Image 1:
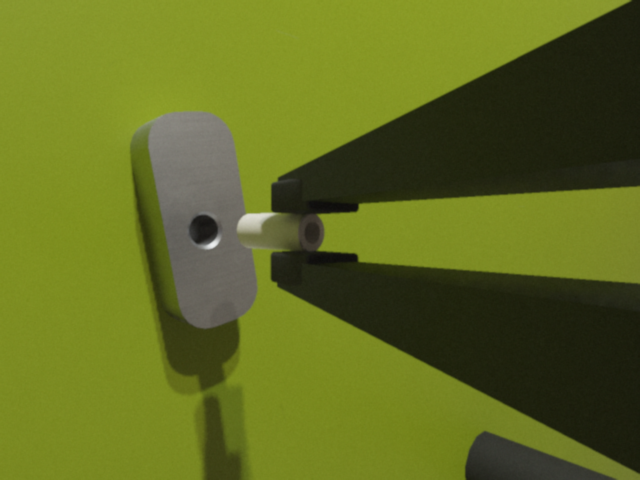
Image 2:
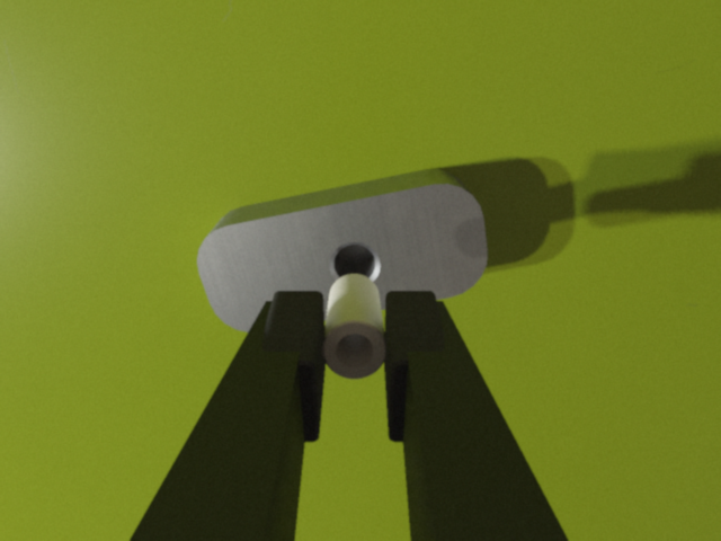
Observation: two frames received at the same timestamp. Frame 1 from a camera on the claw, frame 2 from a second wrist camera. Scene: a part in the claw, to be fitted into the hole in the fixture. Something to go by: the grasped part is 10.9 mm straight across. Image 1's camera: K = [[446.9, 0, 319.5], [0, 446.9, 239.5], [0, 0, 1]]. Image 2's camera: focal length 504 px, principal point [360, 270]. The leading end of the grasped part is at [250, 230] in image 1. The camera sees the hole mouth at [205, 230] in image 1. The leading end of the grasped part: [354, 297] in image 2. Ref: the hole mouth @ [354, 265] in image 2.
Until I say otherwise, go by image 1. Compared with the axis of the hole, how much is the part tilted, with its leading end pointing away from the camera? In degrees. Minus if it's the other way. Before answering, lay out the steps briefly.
Leading end at [250, 230]
20 mm back along its center line: [295, 232]
If it were straight, that would be at [288, 231]
The difference has a component of 6.7 px away from the camera
At about 2.77 px/mm, that's 6.7 / 2.77 = 2.4 mm
Its tail end leans asin(2.4 / 20) = 7° that way, so its leading end points toward the camera
Answer: -7

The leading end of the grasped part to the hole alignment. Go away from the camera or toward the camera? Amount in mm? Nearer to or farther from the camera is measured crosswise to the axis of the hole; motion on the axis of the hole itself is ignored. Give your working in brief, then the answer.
Image 1: leading end at [250, 230], hole at [205, 230]
Image 2: leading end at [354, 297], hole at [354, 265]
Let g be the gap along the axis, d the offset away from image 1's camera, and s the offset downward in image 1
s ≈ 0.0 mm
In image 1 it looks 14.0 mm out along the axis: 0.45 g + 0.89 d = 14.0
In image 2 it looks 6.9 mm out along the axis: 0.39 g - 0.92 d = 6.9
Solving: g = 25.0 mm, d = 3.1 mm
Answer: 3.1 mm toward
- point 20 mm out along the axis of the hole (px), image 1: [234, 230]
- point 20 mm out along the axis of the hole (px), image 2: [354, 299]
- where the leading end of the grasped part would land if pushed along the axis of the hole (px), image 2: [354, 255]
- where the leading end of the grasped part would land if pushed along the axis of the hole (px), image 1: [213, 230]
